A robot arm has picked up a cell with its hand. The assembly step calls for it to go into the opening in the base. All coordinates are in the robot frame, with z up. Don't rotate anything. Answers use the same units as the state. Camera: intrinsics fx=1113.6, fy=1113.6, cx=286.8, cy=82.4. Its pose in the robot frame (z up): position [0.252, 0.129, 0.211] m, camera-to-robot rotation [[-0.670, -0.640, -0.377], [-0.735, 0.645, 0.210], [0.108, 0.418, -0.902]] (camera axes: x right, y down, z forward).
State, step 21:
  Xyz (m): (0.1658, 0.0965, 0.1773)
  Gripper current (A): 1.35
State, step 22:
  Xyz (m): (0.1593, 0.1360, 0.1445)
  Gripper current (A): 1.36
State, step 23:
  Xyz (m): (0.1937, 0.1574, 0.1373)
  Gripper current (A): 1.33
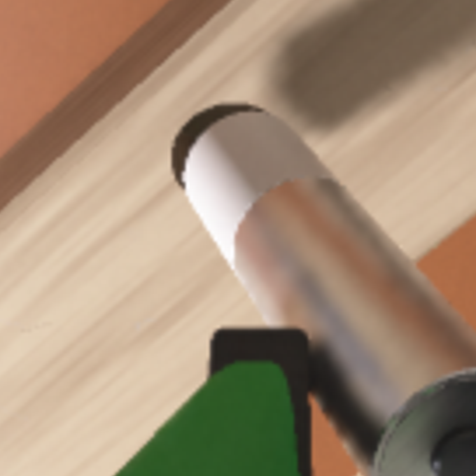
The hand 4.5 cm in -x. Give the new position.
(0.1487, 0.1574, 0.1373)
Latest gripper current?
1.33 A
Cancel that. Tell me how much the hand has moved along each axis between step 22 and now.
(0.0344, 0.0214, -0.0072)
